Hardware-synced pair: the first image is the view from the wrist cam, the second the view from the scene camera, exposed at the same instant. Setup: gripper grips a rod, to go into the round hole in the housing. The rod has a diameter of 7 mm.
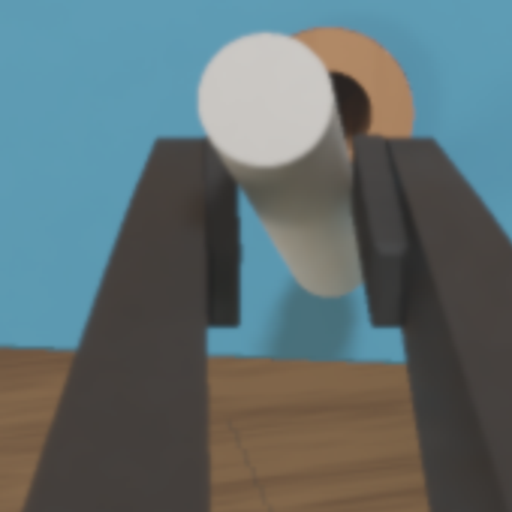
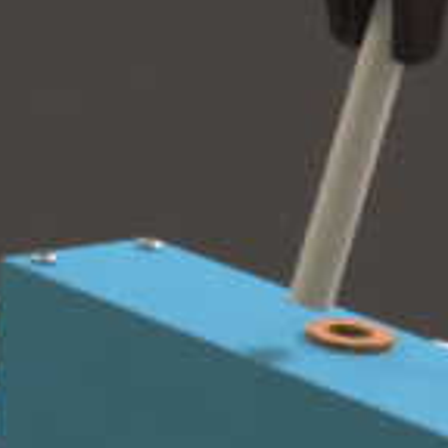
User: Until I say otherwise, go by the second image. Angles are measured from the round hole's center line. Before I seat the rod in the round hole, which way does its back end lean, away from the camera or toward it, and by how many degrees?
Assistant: Away from the camera, by 18 degrees.

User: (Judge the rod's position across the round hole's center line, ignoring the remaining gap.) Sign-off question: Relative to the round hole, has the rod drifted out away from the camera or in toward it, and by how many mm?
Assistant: In toward the camera, 8.4 mm

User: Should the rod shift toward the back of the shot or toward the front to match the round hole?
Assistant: Toward the back

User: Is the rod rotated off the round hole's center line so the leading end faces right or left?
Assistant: left

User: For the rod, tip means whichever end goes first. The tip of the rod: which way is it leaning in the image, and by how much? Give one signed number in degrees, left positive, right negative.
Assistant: 9°

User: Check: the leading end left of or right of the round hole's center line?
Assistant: left

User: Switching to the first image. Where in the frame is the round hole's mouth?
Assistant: [328, 113]

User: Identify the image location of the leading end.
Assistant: [330, 255]

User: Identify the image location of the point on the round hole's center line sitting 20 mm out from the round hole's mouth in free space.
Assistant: [333, 156]

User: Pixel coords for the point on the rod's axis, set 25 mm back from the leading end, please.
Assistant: [313, 215]

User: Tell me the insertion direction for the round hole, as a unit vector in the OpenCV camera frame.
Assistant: [0.04, -0.12, 0.99]

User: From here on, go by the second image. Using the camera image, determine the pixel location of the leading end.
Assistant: [308, 307]

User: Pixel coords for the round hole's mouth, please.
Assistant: [350, 331]

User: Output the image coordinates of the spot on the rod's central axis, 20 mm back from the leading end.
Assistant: [343, 187]

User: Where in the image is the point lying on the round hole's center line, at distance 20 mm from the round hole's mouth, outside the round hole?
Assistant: [364, 212]

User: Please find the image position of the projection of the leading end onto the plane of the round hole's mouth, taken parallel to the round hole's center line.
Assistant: [304, 340]

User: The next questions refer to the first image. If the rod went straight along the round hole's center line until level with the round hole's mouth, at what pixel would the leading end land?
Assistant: [328, 240]

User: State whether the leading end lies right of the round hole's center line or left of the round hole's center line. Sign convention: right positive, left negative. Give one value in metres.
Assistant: 0.0001
